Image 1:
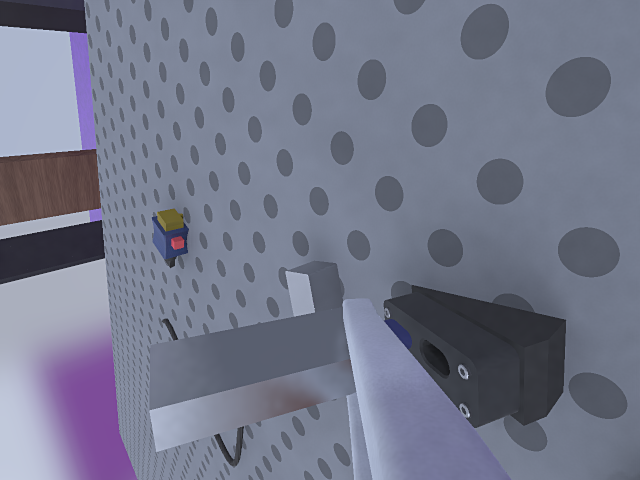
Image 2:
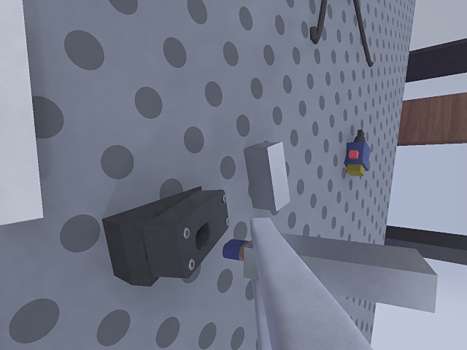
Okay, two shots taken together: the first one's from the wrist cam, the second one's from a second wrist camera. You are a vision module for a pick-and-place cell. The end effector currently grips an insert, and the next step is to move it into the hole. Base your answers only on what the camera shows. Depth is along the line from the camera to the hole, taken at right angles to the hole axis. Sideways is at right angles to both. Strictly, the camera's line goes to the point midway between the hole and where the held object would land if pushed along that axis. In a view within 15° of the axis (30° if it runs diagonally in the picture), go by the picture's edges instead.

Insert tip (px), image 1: [400, 333]
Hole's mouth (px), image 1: [433, 357]
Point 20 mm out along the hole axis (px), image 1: [386, 372]
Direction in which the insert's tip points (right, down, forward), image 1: [0.92, -0.11, 0.37]
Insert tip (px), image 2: [227, 248]
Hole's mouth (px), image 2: [203, 236]
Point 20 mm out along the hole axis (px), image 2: [241, 236]
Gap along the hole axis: 9 mm
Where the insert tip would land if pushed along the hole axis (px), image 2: [211, 247]
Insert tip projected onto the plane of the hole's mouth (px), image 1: [421, 327]
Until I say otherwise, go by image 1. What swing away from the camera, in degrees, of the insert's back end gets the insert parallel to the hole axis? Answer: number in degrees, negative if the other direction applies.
7
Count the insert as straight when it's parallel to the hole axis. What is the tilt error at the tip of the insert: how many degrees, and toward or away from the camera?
7° away from the camera
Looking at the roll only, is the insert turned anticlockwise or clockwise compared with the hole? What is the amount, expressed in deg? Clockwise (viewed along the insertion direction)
8° clockwise
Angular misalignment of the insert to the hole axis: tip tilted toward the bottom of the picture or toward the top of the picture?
Down
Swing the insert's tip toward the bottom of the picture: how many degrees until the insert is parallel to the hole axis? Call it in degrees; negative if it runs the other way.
-2
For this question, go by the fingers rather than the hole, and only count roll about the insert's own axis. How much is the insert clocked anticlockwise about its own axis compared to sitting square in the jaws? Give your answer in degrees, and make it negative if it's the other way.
-8
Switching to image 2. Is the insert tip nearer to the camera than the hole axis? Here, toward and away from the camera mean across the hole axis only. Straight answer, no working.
No
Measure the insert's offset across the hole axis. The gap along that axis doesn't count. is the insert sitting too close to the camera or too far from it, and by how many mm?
too far from the camera, 10 mm
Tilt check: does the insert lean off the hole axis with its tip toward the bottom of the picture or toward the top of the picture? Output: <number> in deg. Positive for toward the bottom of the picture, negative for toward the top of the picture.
-7
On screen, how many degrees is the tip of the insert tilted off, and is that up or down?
7°, up
